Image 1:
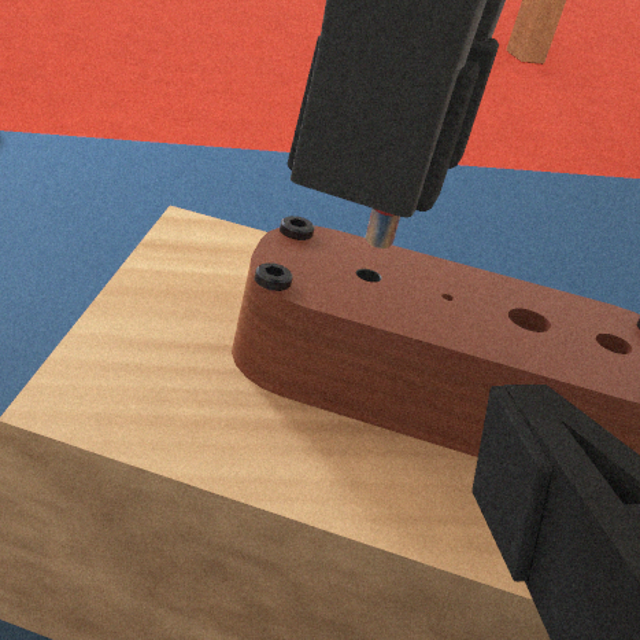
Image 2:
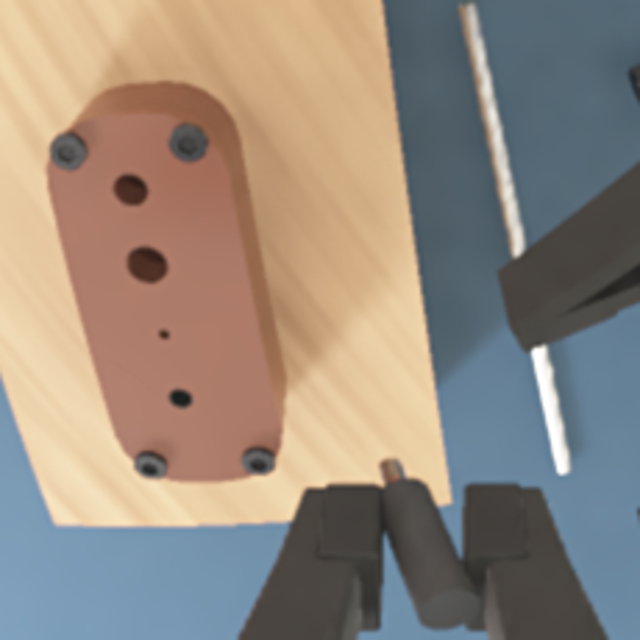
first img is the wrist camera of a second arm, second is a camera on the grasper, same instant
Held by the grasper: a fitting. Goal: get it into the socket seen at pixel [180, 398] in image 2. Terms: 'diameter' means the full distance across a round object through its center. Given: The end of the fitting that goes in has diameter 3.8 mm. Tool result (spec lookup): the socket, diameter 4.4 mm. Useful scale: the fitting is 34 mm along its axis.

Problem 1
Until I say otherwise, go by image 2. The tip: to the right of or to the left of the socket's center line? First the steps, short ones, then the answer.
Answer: Tip at (389, 465), socket at (180, 398)
Gap along the axis ≈ 24.9 mm
Pushed straight in, it lands at (382, 381)
Its miss has a component of 200.1 px right
Scale that way ≈ 5.62 px/mm
Offset = 200.1 / 5.62 = 35.6 mm
Answer: right

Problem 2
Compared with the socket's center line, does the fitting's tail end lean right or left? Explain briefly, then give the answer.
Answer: Tip at (389, 465)
30 mm back along its center line: (441, 593)
If it were straight, that would be at (402, 597)
The difference has a component of 39.1 px right
At about 7.66 px/mm, that's 39.1 / 7.66 = 5.1 mm
Its tail end leans asin(5.1 / 30) = 10° that way, so its tip points left
Answer: right

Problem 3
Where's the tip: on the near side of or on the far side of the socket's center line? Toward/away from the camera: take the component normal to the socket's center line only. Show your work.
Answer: Image 2: tip at (389, 465), socket at (180, 398)
Image 1: tip at (379, 240), socket at (368, 275)
Let g be the gap along the axis, d the offset away from image 2's camera, and s the offset to the right in image 2
s ≈ 35.6 mm
In image 2 it looks 3.2 mm out along the axis: 0.6 g + 0.79 d - 0.13 s = 3.2
In image 1 it looks 4.9 mm out along the axis: 0.88 g + 0.11 d - 0.45 s = 4.9
Solving: g = 24.9 mm, d = -9.0 mm
Answer: near side
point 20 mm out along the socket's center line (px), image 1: (397, 175)
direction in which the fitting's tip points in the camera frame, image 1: [-0.07, 0.77, 0.63]
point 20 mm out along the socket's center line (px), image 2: (164, 464)
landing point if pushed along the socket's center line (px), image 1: (337, 386)

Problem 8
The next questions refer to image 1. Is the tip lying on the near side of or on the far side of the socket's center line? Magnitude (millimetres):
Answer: near side, 36.7 mm

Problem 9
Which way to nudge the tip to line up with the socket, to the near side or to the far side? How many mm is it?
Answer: far side, 36.7 mm
